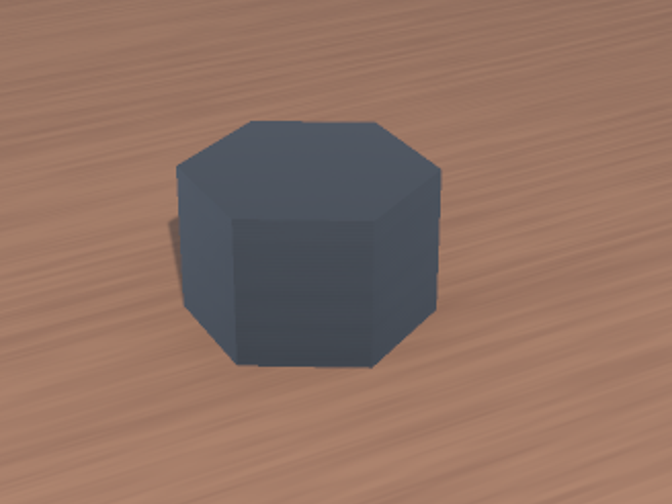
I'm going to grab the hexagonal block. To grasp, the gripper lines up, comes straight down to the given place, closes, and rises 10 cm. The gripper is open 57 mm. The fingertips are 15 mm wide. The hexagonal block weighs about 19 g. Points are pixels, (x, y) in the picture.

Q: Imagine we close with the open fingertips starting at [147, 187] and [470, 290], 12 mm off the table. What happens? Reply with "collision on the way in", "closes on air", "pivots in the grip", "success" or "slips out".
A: success
